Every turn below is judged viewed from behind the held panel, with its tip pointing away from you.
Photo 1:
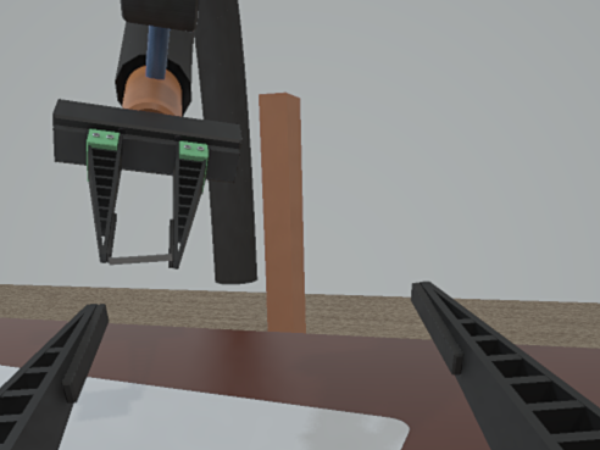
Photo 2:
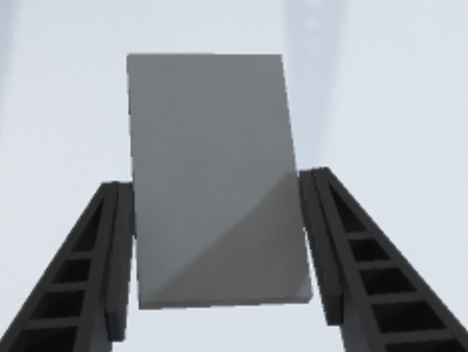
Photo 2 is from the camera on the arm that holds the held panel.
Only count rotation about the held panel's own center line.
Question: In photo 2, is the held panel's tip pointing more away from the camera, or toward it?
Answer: Away

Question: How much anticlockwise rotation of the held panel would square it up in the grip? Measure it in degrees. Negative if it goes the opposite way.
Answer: 9

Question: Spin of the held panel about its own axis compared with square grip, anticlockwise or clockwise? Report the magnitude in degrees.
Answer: 9° clockwise
